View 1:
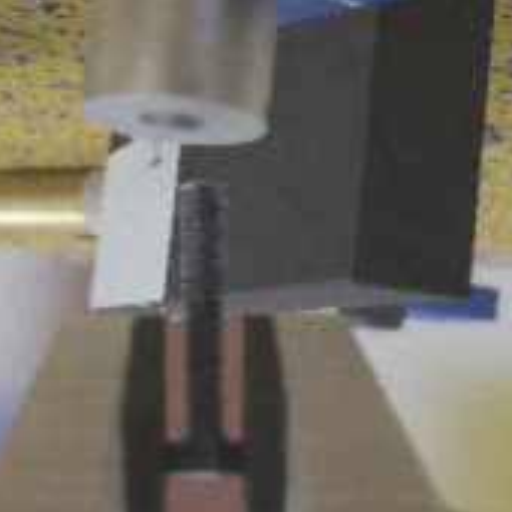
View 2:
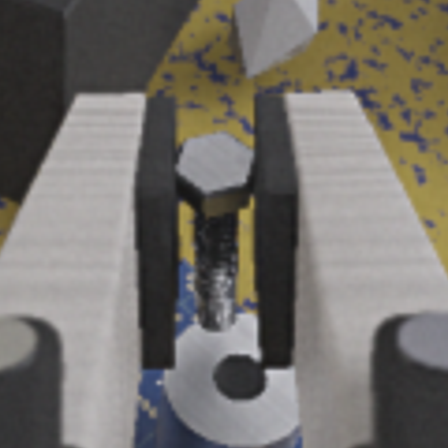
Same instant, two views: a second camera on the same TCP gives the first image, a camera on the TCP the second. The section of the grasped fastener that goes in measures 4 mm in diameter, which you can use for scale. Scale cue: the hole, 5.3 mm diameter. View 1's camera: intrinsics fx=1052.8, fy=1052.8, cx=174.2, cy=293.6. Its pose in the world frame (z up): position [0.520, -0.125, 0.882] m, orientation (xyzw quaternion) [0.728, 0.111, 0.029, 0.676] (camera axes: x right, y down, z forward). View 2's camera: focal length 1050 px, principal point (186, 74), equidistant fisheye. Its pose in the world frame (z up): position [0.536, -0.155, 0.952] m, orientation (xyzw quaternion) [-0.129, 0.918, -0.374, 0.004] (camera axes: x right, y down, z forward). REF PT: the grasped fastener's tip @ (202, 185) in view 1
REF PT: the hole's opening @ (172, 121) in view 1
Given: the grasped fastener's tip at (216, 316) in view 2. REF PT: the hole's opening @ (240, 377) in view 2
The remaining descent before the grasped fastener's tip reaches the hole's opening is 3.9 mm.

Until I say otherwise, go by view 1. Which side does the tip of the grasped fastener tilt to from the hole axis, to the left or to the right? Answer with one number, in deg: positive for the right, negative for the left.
-7
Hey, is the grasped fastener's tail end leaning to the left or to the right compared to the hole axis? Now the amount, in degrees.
7 degrees right
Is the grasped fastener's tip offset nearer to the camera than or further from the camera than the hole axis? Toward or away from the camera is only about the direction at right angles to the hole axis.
further
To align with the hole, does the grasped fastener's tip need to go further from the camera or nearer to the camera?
nearer
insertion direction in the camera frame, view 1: [0.11, -0.99, 0.08]
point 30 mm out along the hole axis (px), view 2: (294, 189)
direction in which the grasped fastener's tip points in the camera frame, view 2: [0.03, 0.70, 0.72]
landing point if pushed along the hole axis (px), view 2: (211, 336)
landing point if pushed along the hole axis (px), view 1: (207, 138)
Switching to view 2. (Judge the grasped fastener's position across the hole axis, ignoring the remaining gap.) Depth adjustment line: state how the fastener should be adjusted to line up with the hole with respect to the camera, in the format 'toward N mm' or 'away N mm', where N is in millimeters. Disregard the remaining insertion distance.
toward 3.7 mm
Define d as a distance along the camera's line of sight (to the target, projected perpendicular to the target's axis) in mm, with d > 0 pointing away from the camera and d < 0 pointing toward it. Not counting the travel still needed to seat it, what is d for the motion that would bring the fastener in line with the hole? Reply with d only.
-3.7
